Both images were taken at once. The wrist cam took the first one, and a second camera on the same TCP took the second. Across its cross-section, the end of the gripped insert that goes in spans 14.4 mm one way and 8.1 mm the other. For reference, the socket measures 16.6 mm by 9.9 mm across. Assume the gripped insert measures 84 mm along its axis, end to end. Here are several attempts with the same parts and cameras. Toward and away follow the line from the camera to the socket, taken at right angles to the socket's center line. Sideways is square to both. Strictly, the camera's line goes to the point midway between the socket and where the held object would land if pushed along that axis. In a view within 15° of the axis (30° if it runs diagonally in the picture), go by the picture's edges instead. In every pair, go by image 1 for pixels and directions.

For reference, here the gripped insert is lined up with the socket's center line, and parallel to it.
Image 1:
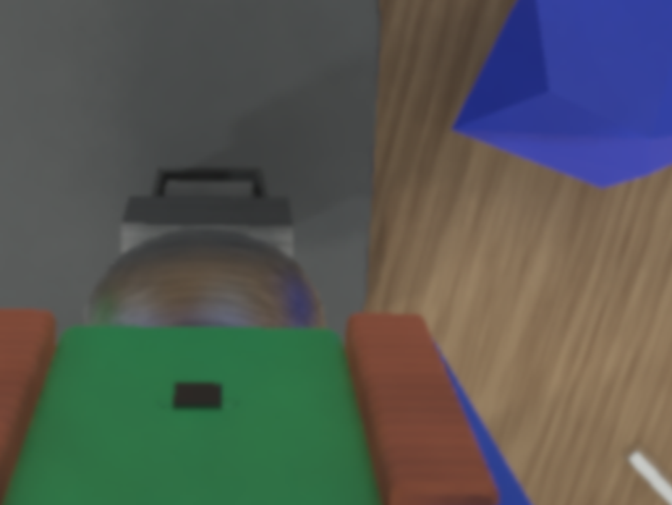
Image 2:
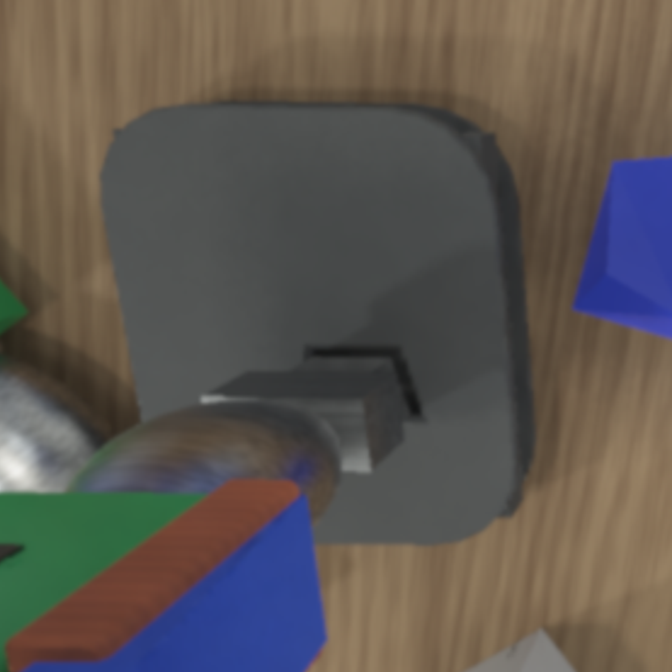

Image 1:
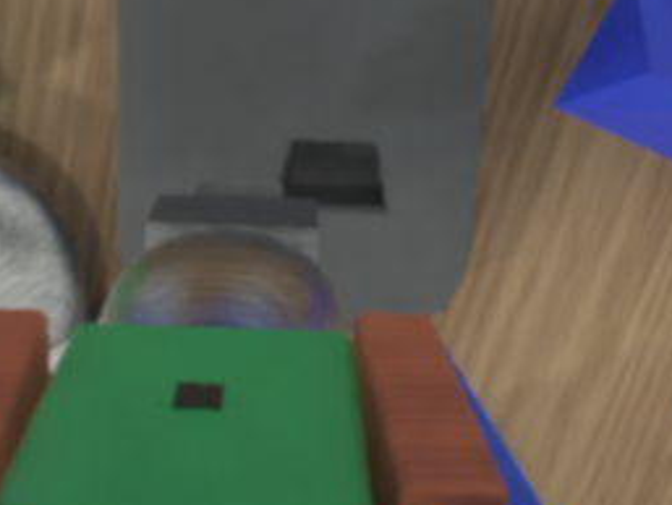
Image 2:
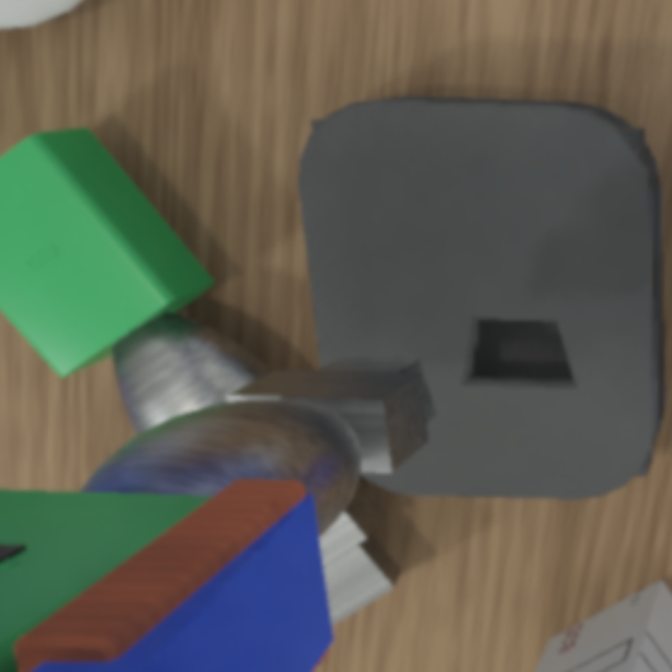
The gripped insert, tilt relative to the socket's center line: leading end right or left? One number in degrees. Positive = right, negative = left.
3
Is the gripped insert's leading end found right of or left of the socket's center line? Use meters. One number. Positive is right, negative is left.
-0.0133
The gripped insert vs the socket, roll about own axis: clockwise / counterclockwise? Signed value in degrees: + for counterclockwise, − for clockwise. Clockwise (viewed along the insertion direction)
1
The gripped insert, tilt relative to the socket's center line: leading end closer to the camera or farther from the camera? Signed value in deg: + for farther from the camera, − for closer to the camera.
1
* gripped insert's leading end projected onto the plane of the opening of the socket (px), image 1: (238, 172)
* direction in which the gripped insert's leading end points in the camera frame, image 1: [0.04, -0.31, 0.95]

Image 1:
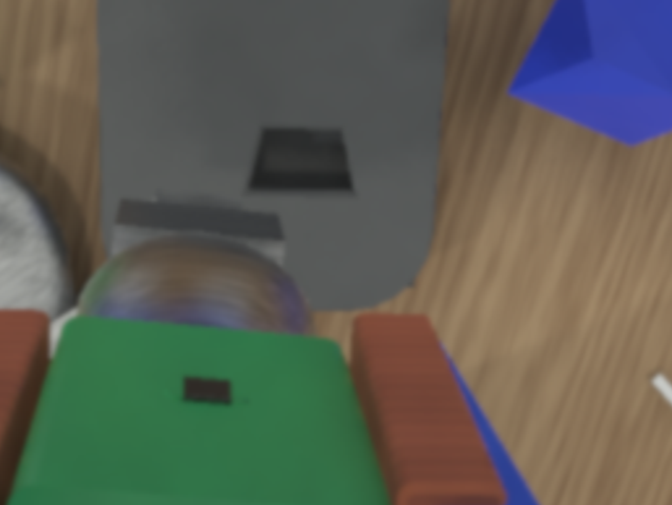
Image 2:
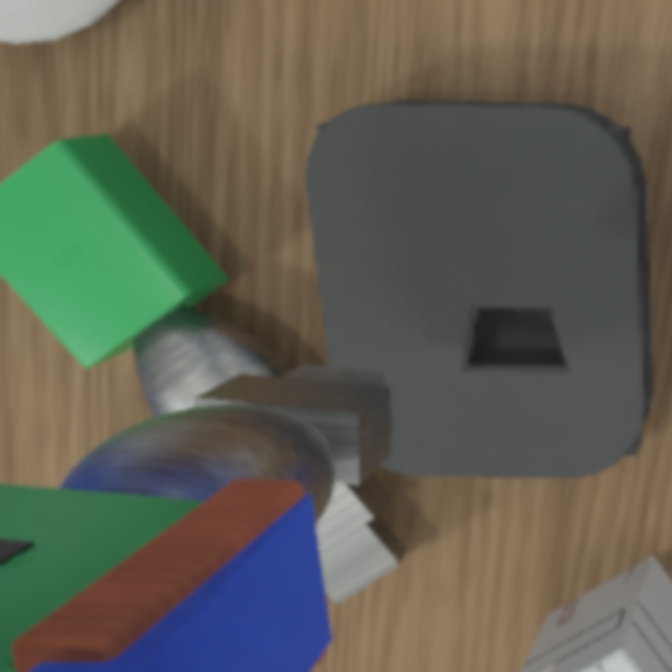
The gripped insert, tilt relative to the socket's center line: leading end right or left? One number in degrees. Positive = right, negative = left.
-1
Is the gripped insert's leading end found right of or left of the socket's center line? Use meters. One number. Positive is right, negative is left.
-0.0157
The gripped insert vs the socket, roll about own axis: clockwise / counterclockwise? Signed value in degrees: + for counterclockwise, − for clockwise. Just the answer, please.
-5
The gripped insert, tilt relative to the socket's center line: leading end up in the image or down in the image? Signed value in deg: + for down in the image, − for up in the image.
2
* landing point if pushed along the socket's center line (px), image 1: (200, 164)
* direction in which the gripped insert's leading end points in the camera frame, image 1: [-0.04, -0.29, 0.96]

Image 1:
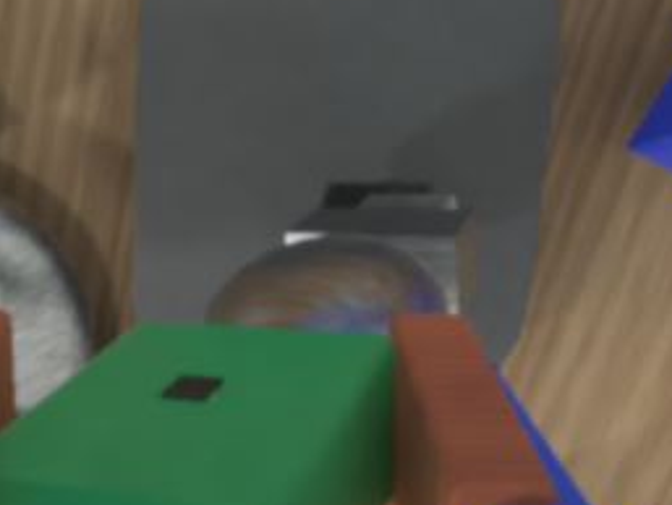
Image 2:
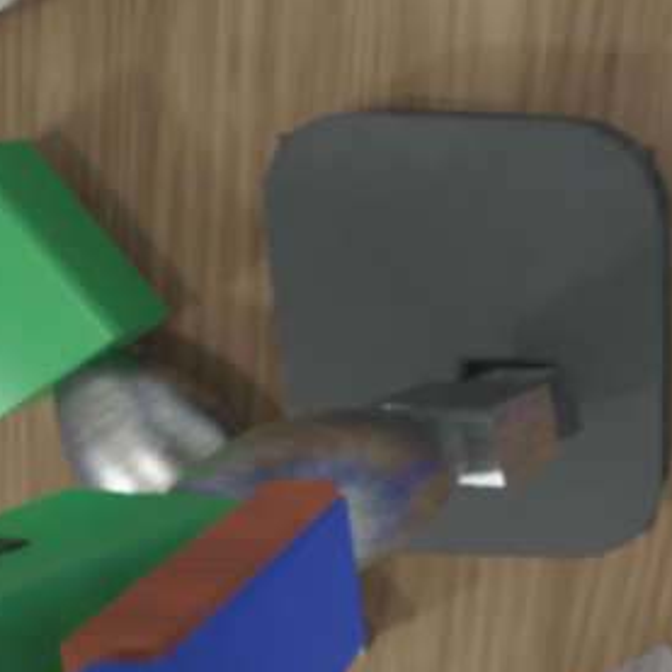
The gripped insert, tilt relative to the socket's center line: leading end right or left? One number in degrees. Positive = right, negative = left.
19
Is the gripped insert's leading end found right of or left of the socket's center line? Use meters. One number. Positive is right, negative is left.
0.0043
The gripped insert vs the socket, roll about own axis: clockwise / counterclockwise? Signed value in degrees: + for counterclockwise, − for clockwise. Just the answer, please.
8
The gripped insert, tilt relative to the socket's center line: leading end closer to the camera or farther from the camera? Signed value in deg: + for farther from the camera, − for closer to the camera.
10
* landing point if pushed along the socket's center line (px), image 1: (411, 218)
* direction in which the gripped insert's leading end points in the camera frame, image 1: [0.36, -0.28, 0.89]
